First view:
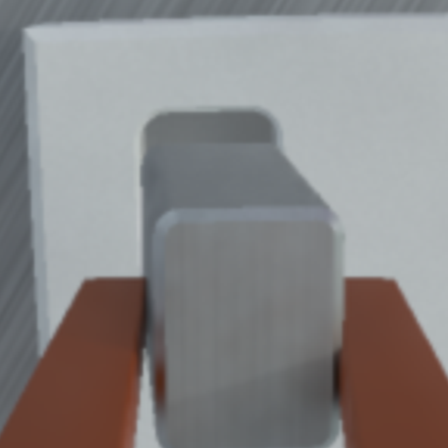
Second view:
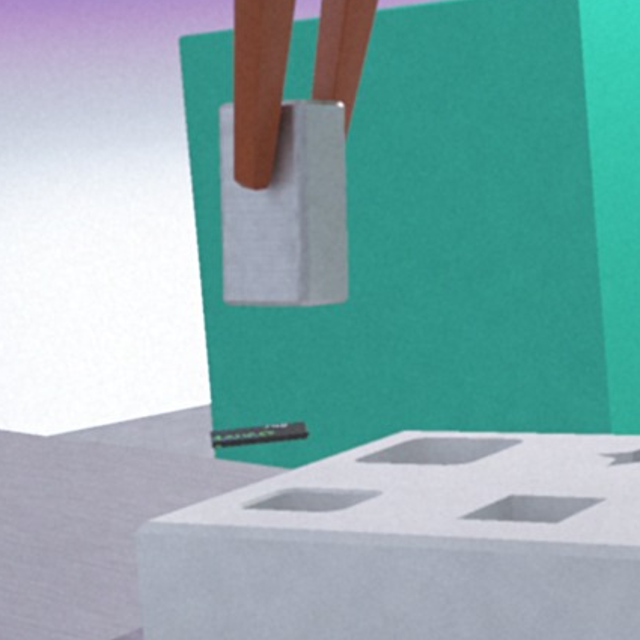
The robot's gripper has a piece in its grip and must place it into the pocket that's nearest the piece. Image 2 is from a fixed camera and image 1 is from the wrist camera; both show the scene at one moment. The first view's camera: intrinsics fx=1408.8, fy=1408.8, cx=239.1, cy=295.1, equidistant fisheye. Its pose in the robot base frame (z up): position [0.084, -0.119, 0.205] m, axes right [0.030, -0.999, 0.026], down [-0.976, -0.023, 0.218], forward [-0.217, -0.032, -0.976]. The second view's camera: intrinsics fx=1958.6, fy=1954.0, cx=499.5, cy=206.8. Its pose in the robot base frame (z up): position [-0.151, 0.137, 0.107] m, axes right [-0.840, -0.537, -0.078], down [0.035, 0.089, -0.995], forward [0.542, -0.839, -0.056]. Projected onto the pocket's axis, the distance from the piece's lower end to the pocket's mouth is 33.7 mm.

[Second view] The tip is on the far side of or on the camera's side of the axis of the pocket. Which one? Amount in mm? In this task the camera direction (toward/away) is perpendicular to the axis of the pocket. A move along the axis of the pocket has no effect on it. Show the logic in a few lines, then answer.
Tip at (286, 303), pocket at (310, 499)
Gap along the axis ≈ 33.7 mm
Pushed straight in, it lands at (302, 498)
Its miss has a component of 1.1 px away from the camera
Scale that way ≈ 1.14 px/mm
Offset = 1.1 / 1.14 = 1.0 mm
=> far side, 1.0 mm

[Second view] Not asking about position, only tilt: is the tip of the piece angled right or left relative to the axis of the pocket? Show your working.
Tip at (286, 303)
30 mm back along its center line: (282, 126)
If it were straight, that would be at (271, 127)
The difference has a component of 10.8 px right
At about 5.95 px/mm, that's 10.8 / 5.95 = 1.8 mm
Its rear end leans asin(1.8 / 30) = 3° that way, so its tip points left
=> left
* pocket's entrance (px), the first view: (210, 200)
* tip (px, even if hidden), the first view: (213, 239)
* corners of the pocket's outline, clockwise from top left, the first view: (138, 114), (277, 110), (280, 285), (145, 289)
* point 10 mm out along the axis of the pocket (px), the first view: (211, 214)
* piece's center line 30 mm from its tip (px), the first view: (244, 322)
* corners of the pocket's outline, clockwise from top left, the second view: (232, 507), (287, 487), (387, 491), (334, 512)
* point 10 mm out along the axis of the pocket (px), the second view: (305, 441)
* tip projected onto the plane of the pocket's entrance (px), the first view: (210, 187)

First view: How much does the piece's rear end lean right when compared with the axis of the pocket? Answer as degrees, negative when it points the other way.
4

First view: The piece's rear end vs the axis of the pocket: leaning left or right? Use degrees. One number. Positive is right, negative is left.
4
